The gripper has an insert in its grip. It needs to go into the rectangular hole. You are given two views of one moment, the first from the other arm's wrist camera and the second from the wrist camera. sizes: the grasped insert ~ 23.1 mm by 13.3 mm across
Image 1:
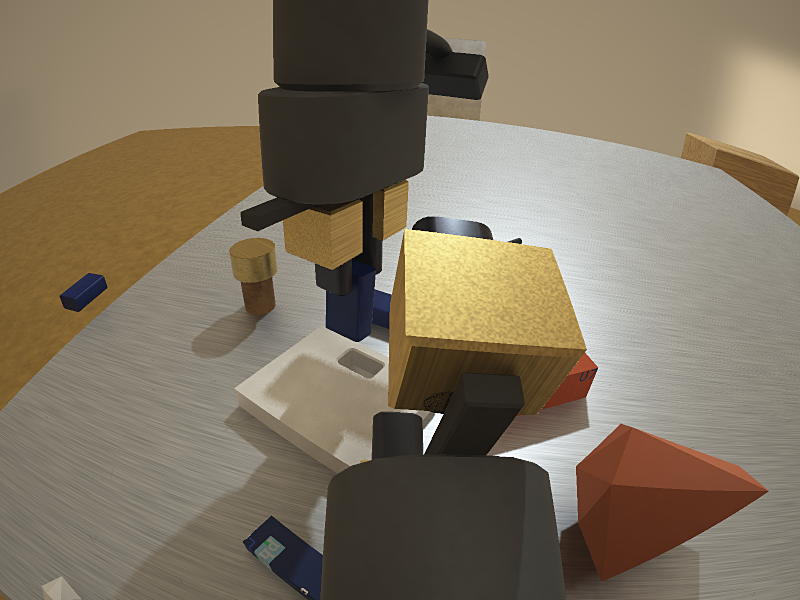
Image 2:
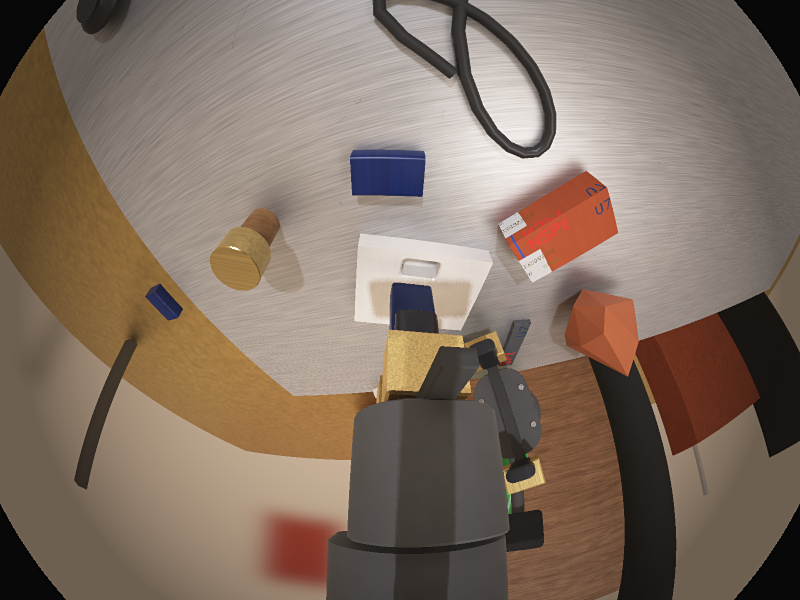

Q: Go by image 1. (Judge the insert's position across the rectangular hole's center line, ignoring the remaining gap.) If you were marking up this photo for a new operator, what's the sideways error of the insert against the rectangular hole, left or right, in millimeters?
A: Left, 6.0 mm
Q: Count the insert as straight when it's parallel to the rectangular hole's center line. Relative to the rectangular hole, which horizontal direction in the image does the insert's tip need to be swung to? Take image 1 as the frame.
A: Right
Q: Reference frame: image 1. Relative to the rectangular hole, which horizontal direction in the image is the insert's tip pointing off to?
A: Left
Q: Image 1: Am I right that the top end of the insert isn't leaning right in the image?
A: No
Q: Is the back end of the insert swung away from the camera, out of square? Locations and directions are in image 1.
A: Yes
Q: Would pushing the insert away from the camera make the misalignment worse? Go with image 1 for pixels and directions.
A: Yes
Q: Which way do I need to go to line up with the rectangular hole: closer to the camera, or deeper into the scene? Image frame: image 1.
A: Closer to the camera.
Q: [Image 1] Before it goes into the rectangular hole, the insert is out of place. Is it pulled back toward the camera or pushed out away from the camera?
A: Pushed out
